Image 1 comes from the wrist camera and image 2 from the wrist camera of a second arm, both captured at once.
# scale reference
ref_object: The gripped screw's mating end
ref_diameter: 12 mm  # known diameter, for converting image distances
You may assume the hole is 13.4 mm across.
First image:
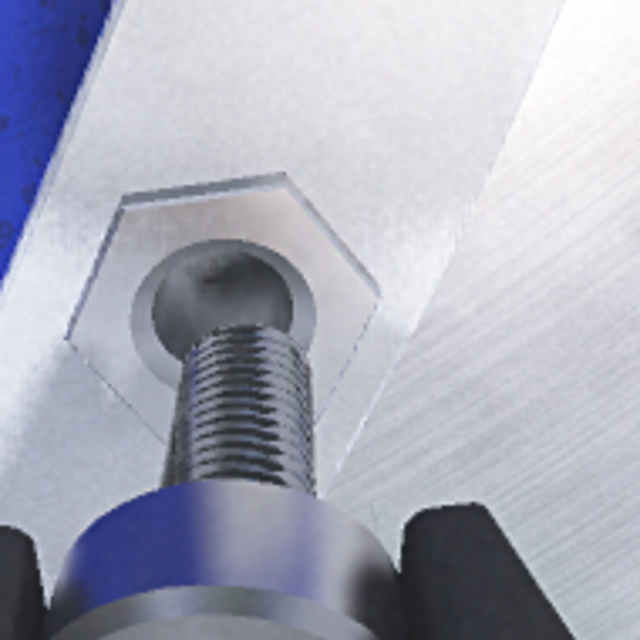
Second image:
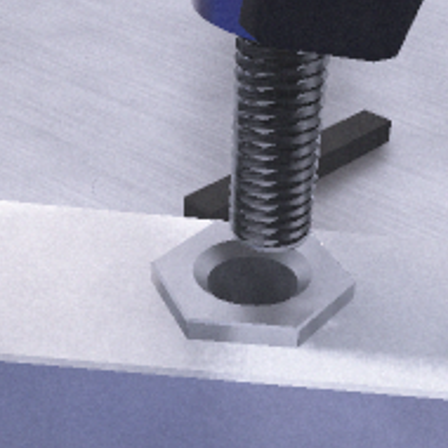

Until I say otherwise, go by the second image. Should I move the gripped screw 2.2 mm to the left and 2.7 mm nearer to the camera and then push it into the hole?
No. Swing the gripped screw's back end 4° further from the camera, pivoting on its leading end. Then make that move, and push it straight in.
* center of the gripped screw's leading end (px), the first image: (246, 376)
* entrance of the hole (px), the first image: (223, 322)
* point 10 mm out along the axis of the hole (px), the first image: (226, 373)
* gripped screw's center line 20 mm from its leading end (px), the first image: (237, 502)
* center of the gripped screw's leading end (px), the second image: (269, 229)
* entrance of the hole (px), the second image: (253, 270)
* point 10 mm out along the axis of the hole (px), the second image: (254, 210)
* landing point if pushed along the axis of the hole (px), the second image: (268, 260)
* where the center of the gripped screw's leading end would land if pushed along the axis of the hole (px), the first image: (243, 349)
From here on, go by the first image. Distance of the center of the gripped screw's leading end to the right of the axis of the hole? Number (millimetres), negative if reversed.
1.7
